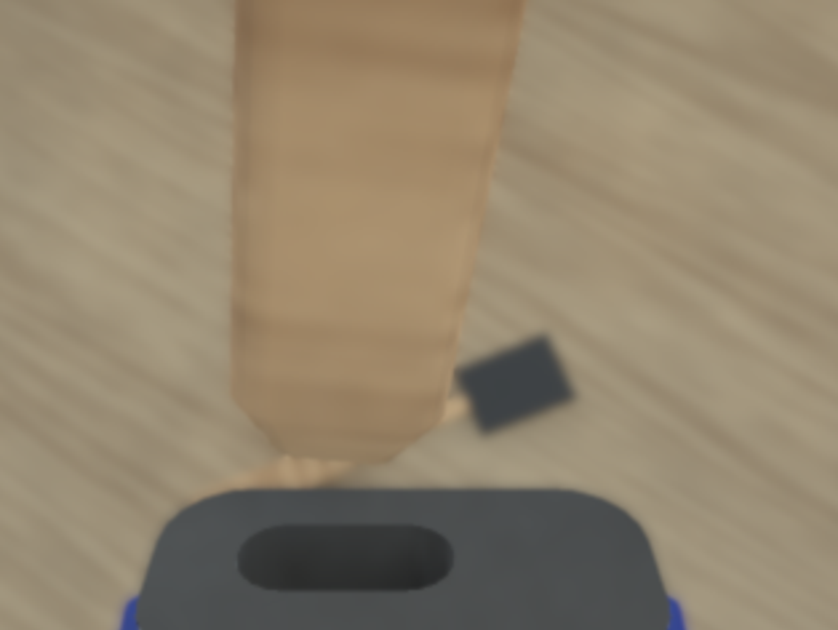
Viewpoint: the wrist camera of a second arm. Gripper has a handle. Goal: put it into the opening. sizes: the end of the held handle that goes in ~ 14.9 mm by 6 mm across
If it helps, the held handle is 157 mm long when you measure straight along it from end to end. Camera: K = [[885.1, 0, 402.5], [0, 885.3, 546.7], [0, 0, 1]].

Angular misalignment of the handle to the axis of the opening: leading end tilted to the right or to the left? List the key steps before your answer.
Leading end at (333, 447)
20 mm back along its center line: (364, 159)
If it were straight, that would be at (315, 155)
The difference has a component of 48.3 px to the right
At about 17.58 px/mm, that's 48.3 / 17.58 = 2.7 mm
Its tail end leans asin(2.7 / 20) = 8° that way, so its leading end points to the left
So: left
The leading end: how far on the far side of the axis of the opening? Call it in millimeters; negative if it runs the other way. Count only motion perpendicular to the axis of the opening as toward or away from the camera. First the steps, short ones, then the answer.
Leading end at (333, 447), opening at (345, 556)
Gap along the axis ≈ 8.4 mm
Pushed straight in, it lands at (339, 537)
Its miss has a component of 19.4 px further from the camera
Scale that way ≈ 8.47 px/mm
Offset = 19.4 / 8.47 = 2.3 mm
So: 2.3
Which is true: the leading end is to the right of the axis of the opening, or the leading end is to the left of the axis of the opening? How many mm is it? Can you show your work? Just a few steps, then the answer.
Leading end at (333, 447), opening at (345, 556)
Gap along the axis ≈ 8.4 mm
Pushed straight in, it lands at (339, 537)
Its miss has a component of 5.2 px to the left
Scale that way ≈ 13.03 px/mm
Offset = 5.2 / 13.03 = 0.4 mm
So: left, 0.4 mm
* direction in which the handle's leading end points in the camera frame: [-0.14, 0.75, 0.65]
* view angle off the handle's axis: 55°
